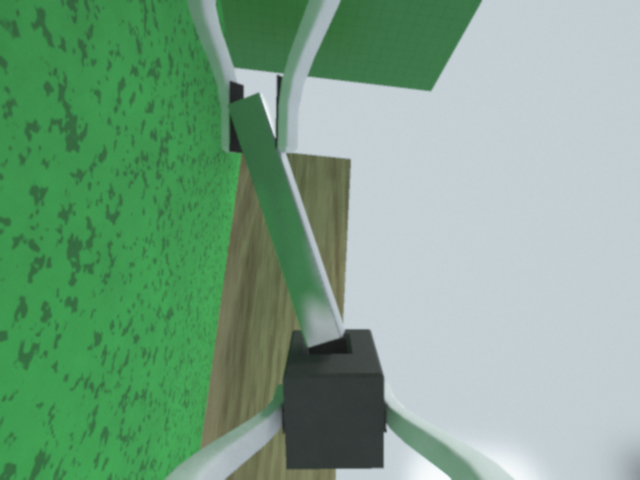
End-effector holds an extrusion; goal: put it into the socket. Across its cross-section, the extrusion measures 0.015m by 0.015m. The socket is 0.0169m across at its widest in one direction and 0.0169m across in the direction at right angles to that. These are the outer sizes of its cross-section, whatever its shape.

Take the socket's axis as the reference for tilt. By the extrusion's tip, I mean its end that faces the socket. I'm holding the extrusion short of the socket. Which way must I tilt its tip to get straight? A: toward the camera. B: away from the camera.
B
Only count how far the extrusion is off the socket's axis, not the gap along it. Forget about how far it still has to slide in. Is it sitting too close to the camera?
Yes
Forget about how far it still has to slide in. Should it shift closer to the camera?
No
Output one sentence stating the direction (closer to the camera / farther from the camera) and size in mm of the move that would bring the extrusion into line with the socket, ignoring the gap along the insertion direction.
Move it 5.1 mm farther from the camera.
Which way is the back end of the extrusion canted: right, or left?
It's canted left.
